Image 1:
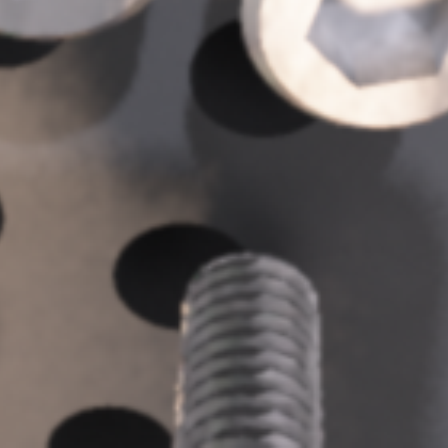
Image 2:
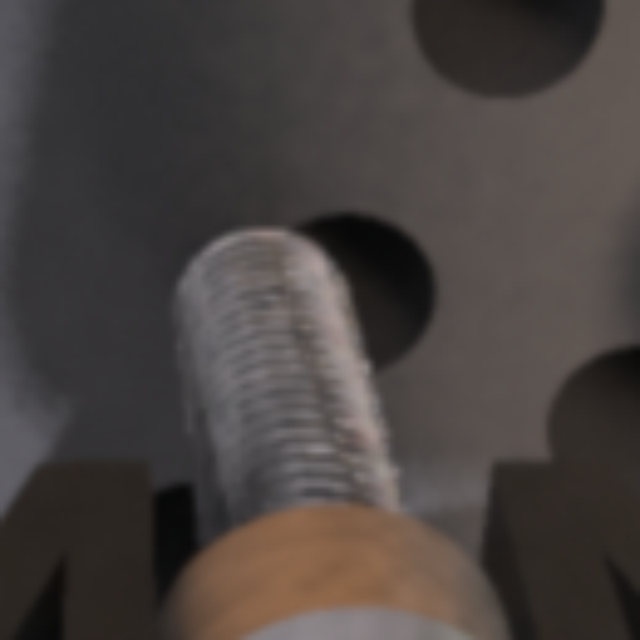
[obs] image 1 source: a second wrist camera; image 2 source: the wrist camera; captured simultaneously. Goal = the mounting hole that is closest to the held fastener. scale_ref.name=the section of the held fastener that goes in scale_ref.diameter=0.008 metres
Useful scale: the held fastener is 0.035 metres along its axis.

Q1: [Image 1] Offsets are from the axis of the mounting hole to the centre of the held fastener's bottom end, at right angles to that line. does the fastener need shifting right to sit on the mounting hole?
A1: no

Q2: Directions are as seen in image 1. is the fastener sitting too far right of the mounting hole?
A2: yes

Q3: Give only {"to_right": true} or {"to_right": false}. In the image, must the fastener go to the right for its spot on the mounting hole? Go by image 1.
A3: {"to_right": false}
